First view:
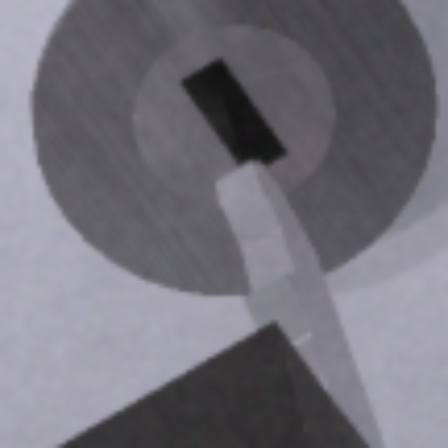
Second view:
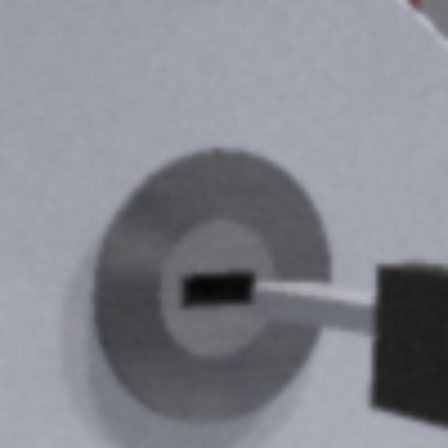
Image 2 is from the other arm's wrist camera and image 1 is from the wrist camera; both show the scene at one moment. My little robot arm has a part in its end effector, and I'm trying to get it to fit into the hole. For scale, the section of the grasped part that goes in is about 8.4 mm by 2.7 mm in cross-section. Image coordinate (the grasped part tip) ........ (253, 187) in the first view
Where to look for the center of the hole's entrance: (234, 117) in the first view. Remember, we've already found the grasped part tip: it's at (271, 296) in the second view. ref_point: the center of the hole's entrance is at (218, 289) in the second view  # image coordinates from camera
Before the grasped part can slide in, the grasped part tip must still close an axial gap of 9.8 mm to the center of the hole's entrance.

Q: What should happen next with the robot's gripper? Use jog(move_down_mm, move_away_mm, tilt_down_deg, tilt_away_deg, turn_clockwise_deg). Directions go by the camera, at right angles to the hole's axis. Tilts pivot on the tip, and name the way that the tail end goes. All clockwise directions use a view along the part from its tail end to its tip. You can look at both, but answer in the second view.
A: jog(0.2, 0.0, 0, 0, 0)
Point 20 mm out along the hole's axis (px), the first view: (284, 274)
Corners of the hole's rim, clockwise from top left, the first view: (178, 81), (220, 56), (289, 153), (247, 178)
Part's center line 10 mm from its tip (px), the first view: (280, 273)
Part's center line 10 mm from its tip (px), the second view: (330, 305)
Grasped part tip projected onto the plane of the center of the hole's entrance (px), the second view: (218, 287)
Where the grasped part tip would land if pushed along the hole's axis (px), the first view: (231, 118)
